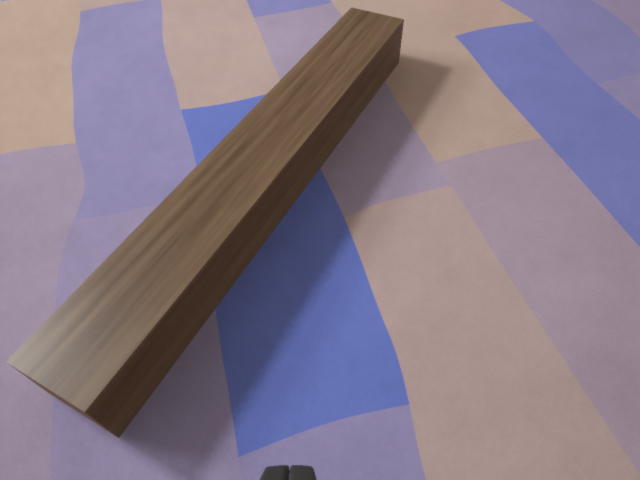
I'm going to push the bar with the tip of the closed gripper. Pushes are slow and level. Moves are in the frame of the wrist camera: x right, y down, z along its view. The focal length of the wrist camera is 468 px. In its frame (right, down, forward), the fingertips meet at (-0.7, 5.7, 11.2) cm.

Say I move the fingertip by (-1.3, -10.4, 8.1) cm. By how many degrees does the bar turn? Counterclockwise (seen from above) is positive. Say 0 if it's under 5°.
0
